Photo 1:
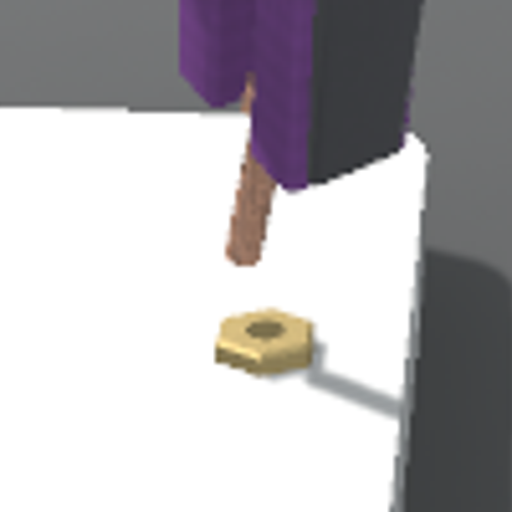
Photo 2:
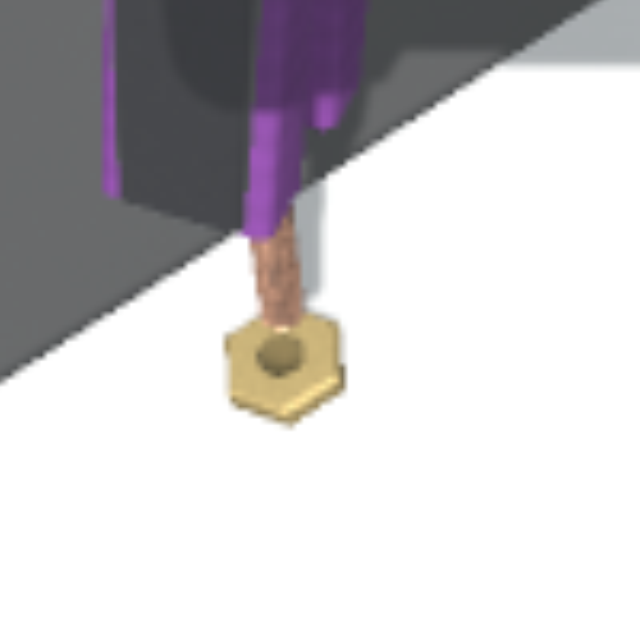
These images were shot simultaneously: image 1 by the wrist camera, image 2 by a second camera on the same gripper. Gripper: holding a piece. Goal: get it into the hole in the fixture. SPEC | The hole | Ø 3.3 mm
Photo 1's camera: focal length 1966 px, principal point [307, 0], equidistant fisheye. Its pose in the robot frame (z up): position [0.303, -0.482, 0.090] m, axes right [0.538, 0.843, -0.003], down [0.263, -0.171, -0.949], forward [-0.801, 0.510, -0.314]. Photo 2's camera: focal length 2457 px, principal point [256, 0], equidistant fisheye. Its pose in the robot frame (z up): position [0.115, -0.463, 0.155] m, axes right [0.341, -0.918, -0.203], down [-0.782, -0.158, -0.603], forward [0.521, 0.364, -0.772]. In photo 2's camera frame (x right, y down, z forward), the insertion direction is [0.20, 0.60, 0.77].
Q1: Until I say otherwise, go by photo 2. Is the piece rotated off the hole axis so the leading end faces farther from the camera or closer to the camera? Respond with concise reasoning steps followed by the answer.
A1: Leading end at [282, 315]
10 mm back along its center line: [267, 195]
If it were straight, that would be at [250, 233]
The difference has a component of 33.7 px farther from the camera
At about 13.43 px/mm, that's 33.7 / 13.43 = 2.5 mm
Its back end leans asin(2.5 / 10) = 14° that way, so its leading end points closer to the camera
Answer: Closer
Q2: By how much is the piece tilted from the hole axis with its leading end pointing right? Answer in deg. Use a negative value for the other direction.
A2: -10
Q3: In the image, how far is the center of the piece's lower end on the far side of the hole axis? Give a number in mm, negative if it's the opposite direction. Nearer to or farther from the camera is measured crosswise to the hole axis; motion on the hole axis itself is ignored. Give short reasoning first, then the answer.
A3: Photo 2: leading end at [282, 315], hole at [281, 355]
Photo 1: leading end at [242, 255], hole at [265, 330]
Let g be the gap along the axis, d the offset away from photo 2's camera, and s the offset to the right in photo 2
s ≈ 1.1 mm
In photo 2 it looks 2.4 mm out along the axis: 0.52 g + 0.85 d - 0.01 s = 2.4
In photo 1 it looks 5.9 mm out along the axis: 0.88 g - 0.16 d - 0.44 s = 5.9
Solving: g = 7.0 mm, d = -1.4 mm
Answer: -1.4
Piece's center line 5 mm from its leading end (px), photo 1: [252, 208]
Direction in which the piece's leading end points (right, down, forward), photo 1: [-0.18, 0.82, 0.54]
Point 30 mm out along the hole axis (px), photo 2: [178, 98]
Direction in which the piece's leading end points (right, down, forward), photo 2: [0.10, 0.82, 0.57]
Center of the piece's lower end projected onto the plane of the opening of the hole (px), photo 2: [303, 367]
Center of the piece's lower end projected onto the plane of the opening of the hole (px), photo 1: [243, 333]
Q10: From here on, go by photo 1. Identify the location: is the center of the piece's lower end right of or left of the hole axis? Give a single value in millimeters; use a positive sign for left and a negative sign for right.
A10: 1.8
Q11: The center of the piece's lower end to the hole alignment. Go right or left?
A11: Right
